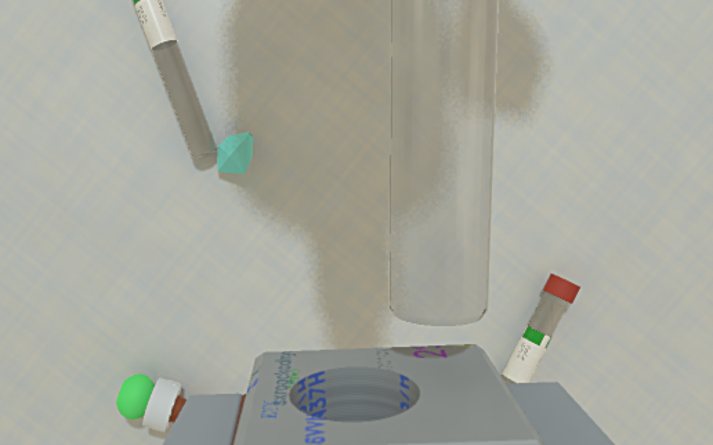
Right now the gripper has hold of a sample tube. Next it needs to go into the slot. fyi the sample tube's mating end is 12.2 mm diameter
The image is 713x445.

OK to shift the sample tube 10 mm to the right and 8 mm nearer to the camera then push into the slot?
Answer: No. That move goes the wrong way. Shift the sample tube 10 mm to the left and 8 mm nearer to the camera. Then guide it straight in.

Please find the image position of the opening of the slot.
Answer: (354, 391)

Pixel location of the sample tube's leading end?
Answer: (437, 313)

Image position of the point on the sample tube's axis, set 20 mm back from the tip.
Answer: (440, 151)

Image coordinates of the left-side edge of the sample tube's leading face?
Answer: (393, 312)

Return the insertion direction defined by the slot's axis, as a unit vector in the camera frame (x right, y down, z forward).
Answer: [0.05, 0.98, 0.21]

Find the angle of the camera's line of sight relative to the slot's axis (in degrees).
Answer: 66

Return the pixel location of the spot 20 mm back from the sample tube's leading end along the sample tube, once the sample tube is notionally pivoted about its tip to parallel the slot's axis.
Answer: (436, 152)

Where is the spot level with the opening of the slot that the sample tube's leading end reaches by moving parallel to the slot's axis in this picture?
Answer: (437, 364)
